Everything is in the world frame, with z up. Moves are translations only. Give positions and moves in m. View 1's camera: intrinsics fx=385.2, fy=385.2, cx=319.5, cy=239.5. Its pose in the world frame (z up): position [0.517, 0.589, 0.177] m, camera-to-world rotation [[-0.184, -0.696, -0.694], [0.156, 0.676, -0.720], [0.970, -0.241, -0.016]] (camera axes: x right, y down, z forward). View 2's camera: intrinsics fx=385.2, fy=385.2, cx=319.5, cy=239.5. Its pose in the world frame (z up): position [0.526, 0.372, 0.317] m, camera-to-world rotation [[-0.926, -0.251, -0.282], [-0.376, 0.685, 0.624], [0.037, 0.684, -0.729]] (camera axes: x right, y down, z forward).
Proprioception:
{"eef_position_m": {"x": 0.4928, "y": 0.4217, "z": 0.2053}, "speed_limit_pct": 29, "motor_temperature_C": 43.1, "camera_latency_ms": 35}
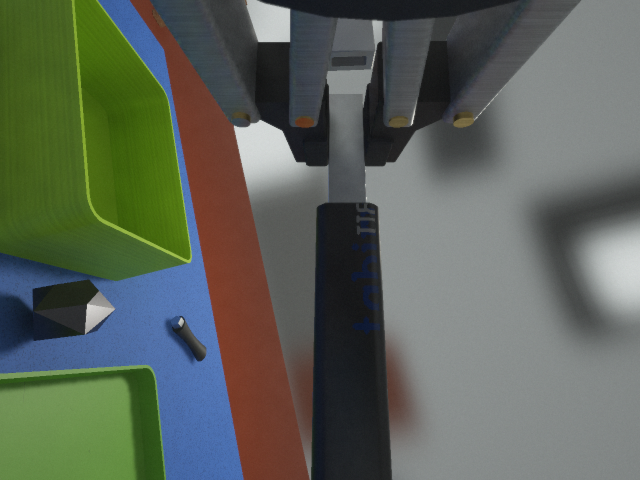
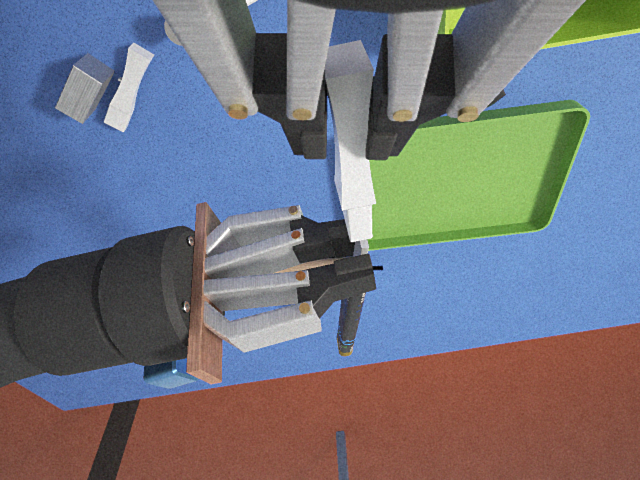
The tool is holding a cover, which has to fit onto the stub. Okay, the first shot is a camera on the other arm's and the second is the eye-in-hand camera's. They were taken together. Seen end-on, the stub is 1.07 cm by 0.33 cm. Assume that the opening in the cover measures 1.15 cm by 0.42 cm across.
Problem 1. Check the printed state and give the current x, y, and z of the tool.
{"x": 0.4928, "y": 0.4217, "z": 0.2053}

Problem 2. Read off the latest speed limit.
29%

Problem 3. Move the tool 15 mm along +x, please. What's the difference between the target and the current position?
{"x": 0.0150, "y": 0.0000, "z": 0.0000}
